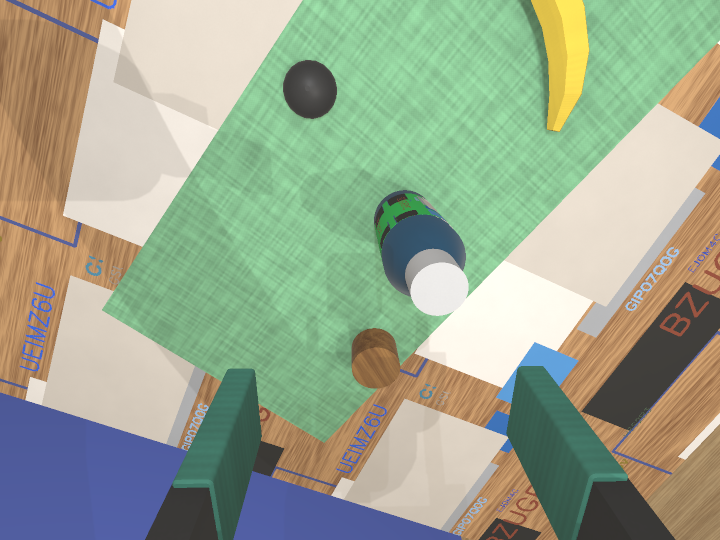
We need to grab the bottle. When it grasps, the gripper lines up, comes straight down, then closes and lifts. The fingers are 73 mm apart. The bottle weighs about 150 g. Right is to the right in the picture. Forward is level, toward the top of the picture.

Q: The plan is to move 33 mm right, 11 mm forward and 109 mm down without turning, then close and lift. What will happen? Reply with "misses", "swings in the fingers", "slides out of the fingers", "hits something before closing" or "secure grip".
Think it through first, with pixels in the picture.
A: Open fingertips: (362, 249) and (498, 248)
Their height above the table: 111 mm
Way in: clear.
The fingers overlap it by 28 mm from their tips.
Width at the pads: 32 mm
Once gripped, the pads press on it about 30° from head-on.
Weight: about 150 g
Center of mass: (414, 241), 8 mm horizontally from the middle of where it's gripped
The pads can hold that.
Answer: secure grip

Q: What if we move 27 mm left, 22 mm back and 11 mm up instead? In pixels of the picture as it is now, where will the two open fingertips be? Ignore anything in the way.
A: (160, 493) and (419, 489)

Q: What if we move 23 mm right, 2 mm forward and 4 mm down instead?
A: (339, 389) and (582, 387)
